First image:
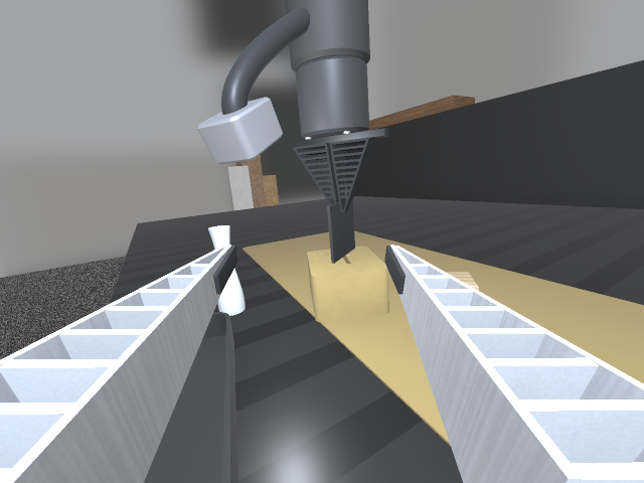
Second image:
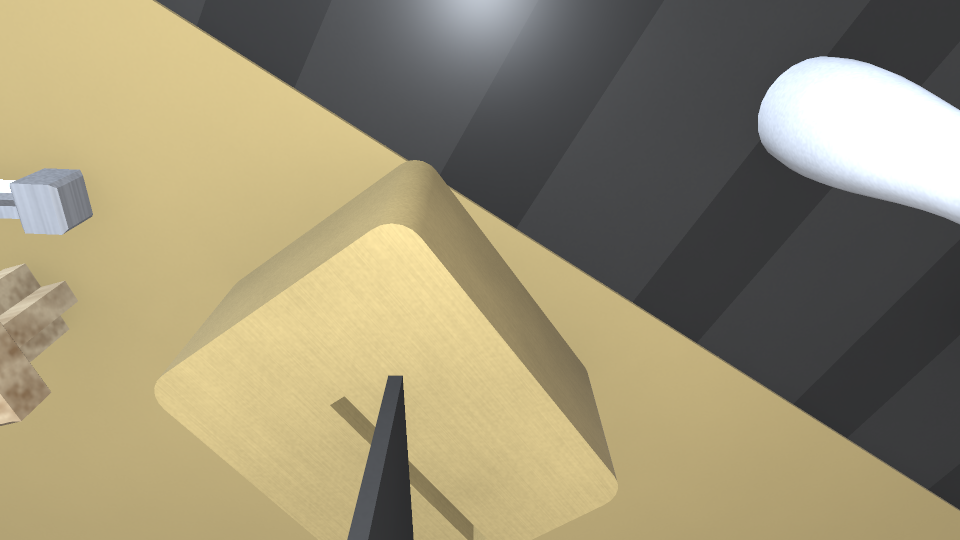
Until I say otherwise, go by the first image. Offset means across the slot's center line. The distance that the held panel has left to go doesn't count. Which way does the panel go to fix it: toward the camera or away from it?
Away from the camera, 4 mm.
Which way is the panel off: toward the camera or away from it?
Toward the camera, 4 mm.
